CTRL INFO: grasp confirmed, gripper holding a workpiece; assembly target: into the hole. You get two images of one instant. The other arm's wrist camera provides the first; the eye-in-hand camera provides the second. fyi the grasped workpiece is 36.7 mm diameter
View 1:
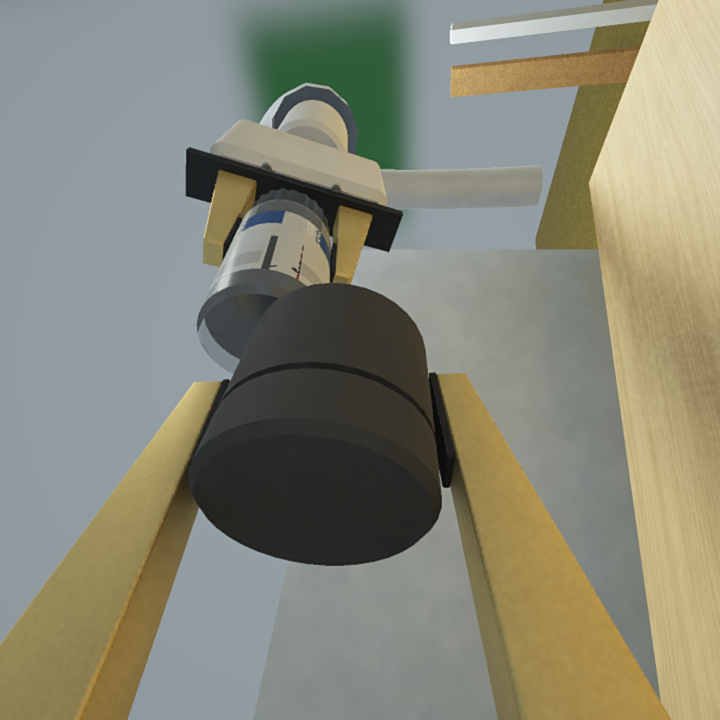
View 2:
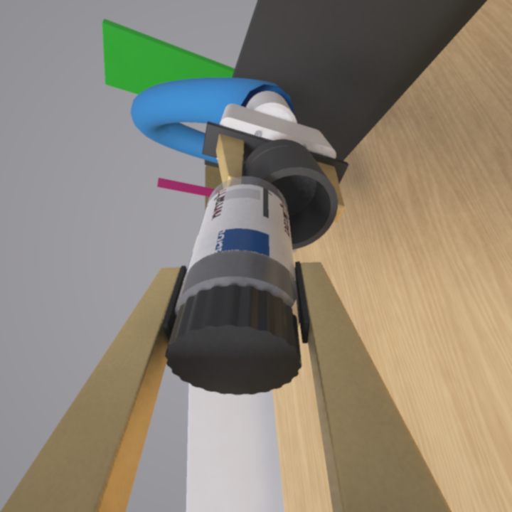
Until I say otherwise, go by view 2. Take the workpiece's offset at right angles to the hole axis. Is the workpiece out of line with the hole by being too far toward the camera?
Yes

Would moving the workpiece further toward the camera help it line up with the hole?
No

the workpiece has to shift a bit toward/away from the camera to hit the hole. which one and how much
away, 11 mm

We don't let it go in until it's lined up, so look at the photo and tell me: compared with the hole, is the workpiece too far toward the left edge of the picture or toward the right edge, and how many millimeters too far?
Toward the left edge, 20 mm

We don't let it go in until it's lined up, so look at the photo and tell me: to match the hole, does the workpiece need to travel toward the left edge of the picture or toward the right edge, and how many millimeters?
Toward the right edge, 20 mm

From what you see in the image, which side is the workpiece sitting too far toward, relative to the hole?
The left

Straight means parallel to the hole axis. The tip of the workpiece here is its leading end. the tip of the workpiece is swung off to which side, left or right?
right
